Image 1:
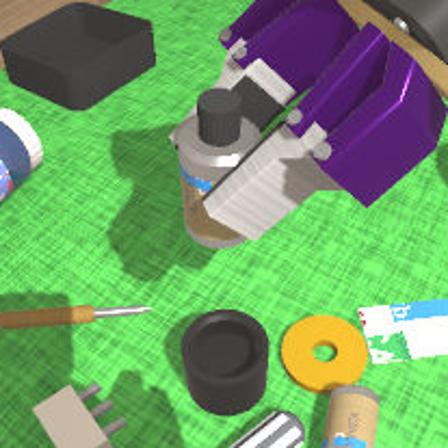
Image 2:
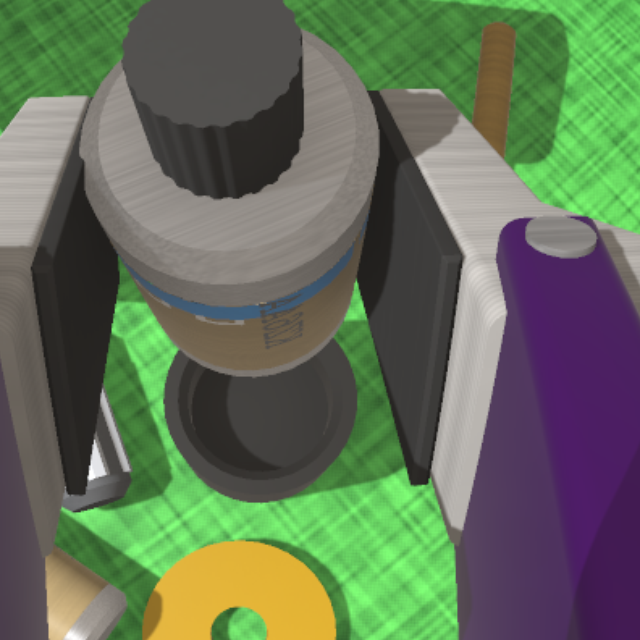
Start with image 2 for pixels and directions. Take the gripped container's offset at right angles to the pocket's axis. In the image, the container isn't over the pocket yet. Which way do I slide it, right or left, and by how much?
Right, 1.9 mm

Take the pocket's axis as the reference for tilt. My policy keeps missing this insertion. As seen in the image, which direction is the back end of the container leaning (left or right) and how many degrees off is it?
Left, 3 degrees

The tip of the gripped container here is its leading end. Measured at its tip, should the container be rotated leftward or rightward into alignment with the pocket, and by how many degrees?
Leftward, 3°
